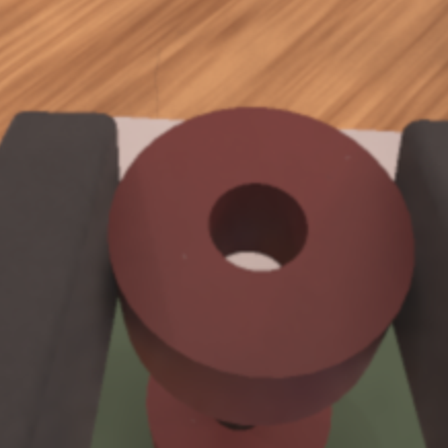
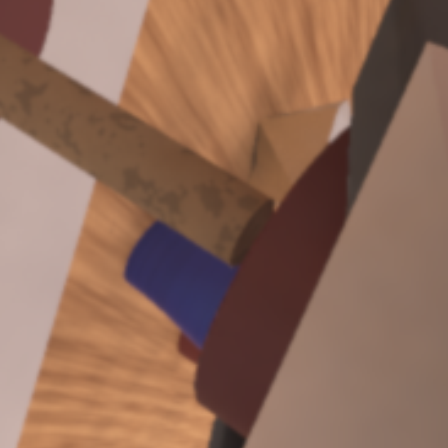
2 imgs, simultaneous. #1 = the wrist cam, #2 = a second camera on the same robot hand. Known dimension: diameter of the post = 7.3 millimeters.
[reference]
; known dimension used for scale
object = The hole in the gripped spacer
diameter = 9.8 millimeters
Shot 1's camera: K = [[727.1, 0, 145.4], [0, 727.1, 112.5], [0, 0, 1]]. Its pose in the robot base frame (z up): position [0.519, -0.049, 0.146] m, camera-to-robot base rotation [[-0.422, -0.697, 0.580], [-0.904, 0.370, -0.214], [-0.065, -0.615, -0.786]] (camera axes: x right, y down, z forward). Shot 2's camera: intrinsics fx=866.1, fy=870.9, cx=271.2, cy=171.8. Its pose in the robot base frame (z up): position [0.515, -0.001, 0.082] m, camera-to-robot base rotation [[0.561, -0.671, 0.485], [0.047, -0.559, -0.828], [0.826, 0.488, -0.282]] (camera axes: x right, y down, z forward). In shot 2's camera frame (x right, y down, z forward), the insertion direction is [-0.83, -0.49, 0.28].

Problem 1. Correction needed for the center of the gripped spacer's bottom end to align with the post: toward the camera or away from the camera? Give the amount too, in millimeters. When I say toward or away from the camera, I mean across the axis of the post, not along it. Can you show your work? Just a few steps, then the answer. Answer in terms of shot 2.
Shot 2: leading end at (292, 260), post at (253, 233)
Shot 1: leading end at (249, 290), post at (248, 302)
Let g be the gap along the axis, d the offset away from shot 2's camera, and s the offset downward in shot 2
s ≈ 0.2 mm
In shot 2 it looks 4.3 mm out along the axis: 0.96 g + 0.26 d = 4.3
In shot 1 it looks 1.3 mm out along the axis: 0.4 g + 0.81 d - 0.43 s = 1.3
Solving: g = 4.6 mm, d = -0.6 mm
Answer: 0.6 mm away
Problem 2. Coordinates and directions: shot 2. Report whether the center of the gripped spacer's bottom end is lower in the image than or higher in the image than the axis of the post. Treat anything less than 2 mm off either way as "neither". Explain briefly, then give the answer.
Leading end at (292, 260), post at (253, 233)
Gap along the axis ≈ 4.6 mm
Pushed straight on, it lands at (250, 234)
Its miss has a component of 2.5 px down in the image
Scale that way ≈ 10.88 px/mm
Offset = 2.5 / 10.88 = 0.2 mm
Answer: neither
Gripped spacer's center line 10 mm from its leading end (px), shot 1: (254, 251)
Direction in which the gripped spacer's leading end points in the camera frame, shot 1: [0.06, 0.61, 0.79]
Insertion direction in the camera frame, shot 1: [0.06, 0.61, 0.79]
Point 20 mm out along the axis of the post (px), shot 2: (443, 351)
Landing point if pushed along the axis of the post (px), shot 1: (247, 306)
